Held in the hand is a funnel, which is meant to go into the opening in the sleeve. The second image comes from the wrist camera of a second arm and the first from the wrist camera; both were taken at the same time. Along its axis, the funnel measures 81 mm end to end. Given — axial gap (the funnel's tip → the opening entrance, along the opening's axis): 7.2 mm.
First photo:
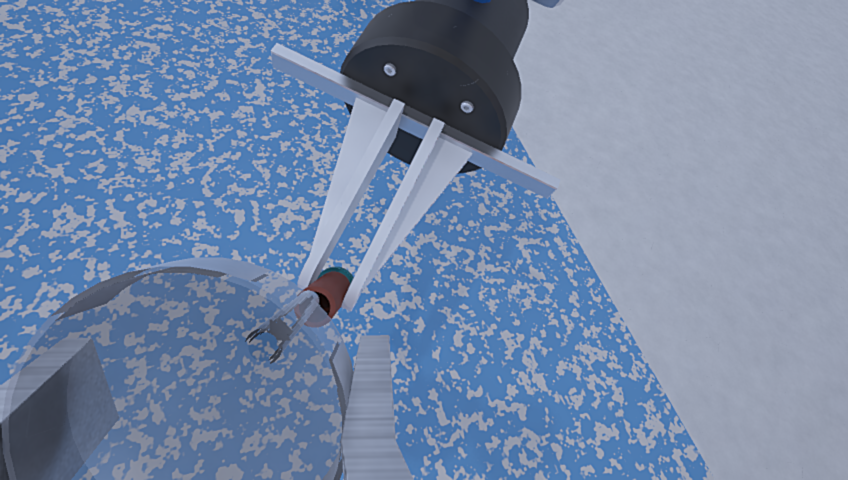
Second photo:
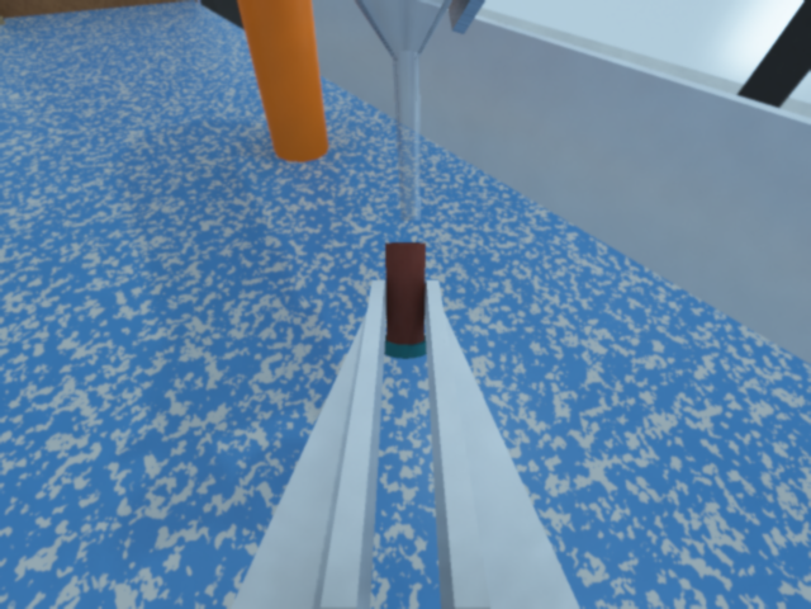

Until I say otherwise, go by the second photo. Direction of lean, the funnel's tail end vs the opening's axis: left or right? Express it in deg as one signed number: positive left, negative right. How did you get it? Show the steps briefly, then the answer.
Leading end at [410, 220]
50 mm back along its center line: [405, 38]
If it were straight, that would be at [411, 39]
The difference has a component of 5.8 px left
At about 3.52 px/mm, that's 5.8 / 3.52 = 1.6 mm
Its tail end leans asin(1.6 / 50) = 2° that way, so its leading end points right
Answer: 2
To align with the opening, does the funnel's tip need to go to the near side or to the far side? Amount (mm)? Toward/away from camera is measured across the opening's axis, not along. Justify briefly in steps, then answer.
The second photo: leading end at [410, 220], opening at [405, 243]
The first photo: leading end at [308, 300], opening at [314, 307]
Let g be the gap along the axis, d the offset away from the second photo's camera, and s the offset to the right in the second photo
s ≈ 1.7 mm
In the second photo it looks 7.1 mm out along the axis: 1.0 g + 0.04 d = 7.1
In the first photo it looks -0.1 mm out along the axis: 0.3 g + 0.89 d + 0.33 s = -0.1
Solving: g = 7.2 mm, d = -3.2 mm
Answer: Far side, 3.2 mm
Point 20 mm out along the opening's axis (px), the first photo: [298, 323]
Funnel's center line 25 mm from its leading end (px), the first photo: [288, 321]
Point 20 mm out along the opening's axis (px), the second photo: [405, 179]
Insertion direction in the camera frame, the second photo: [0.00, 0.98, 0.21]
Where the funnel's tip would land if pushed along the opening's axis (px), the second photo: [410, 243]
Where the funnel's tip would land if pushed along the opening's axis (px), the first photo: [314, 295]
